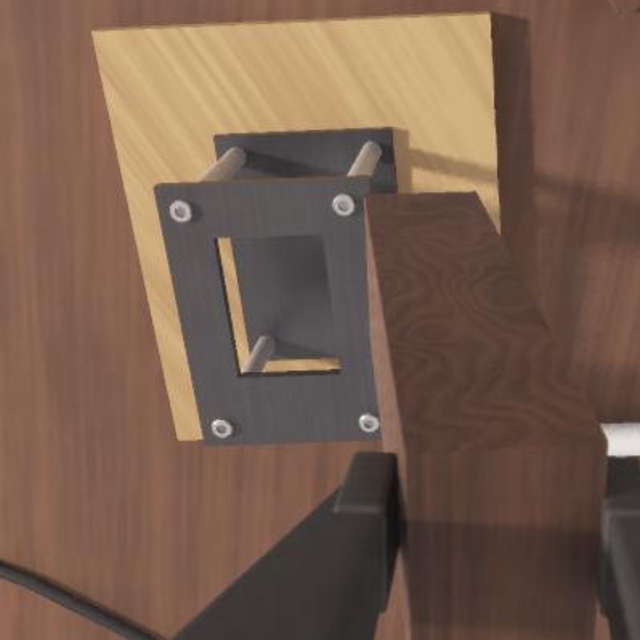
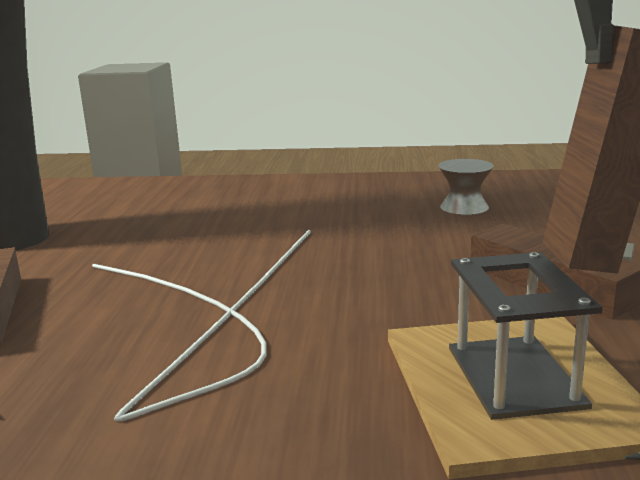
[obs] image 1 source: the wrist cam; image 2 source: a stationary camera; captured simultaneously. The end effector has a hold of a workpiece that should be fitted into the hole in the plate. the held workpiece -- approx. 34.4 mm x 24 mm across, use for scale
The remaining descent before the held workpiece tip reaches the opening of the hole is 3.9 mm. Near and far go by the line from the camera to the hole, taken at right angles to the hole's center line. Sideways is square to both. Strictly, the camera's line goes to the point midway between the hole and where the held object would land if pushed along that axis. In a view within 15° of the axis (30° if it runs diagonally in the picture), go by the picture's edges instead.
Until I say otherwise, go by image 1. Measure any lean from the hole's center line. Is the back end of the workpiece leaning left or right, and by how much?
Right, 9°
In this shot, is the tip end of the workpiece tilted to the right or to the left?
It's tilted to the left.
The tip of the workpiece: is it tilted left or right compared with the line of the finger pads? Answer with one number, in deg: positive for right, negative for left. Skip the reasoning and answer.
-10
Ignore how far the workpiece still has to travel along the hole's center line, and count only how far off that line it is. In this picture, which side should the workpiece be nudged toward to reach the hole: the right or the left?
It should be nudged toward the left.
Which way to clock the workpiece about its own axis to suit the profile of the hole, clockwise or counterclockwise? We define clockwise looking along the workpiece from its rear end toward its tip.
Counterclockwise
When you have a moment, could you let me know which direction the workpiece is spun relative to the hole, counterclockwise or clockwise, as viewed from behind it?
Clockwise
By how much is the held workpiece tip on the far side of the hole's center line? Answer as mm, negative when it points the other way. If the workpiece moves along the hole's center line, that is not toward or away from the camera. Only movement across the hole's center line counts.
-23.8
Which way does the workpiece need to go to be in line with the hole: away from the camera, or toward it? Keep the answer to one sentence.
It needs to go away from the camera.
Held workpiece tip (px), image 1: (422, 268)
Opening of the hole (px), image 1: (278, 308)
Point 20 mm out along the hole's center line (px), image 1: (258, 345)
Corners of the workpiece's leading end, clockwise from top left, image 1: (364, 194), (476, 191), (475, 336), (370, 342)
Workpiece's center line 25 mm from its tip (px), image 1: (434, 312)
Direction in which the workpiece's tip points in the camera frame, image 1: [-0.17, -0.42, 0.89]
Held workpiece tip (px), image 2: (578, 257)
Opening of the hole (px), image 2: (518, 278)
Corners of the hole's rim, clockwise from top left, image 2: (480, 266), (528, 262), (558, 291), (506, 296)
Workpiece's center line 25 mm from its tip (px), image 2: (592, 208)
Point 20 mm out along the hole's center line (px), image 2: (520, 238)
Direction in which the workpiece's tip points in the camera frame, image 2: [-0.13, 0.93, 0.33]
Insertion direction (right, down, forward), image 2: [0.04, 0.94, 0.35]
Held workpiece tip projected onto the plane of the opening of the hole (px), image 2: (577, 264)
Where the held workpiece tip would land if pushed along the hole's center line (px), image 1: (423, 262)
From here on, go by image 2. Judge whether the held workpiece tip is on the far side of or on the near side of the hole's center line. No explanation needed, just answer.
Far side
